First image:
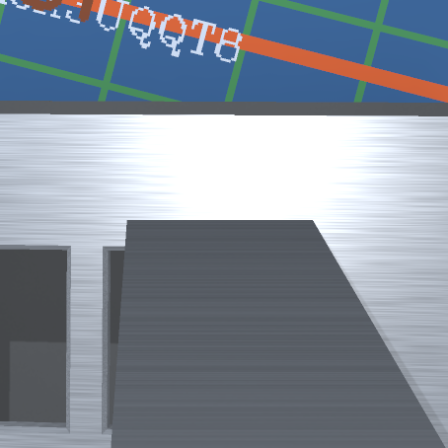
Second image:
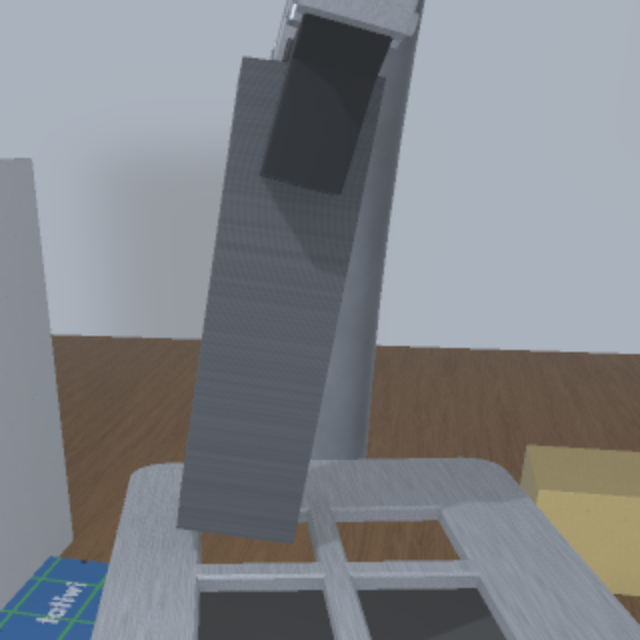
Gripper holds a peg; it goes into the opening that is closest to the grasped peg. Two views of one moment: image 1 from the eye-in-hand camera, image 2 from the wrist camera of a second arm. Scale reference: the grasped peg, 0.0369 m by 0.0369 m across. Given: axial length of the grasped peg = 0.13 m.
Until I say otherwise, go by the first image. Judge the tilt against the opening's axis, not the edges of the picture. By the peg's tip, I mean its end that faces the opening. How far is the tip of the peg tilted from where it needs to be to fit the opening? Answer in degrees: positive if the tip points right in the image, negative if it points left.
-5°
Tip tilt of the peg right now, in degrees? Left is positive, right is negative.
+5°
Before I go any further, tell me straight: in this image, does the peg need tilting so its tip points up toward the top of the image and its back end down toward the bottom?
No
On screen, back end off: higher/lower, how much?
Lower, 10°
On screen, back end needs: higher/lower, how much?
Higher, 10°
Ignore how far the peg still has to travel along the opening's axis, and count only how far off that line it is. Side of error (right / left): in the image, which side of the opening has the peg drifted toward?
Right
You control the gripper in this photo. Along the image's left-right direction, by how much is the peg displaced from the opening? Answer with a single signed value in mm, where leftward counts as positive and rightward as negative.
-4.7 mm
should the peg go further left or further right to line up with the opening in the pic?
further left
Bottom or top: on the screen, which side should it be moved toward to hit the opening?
bottom
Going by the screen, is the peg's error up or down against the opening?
The error is up on the screen.
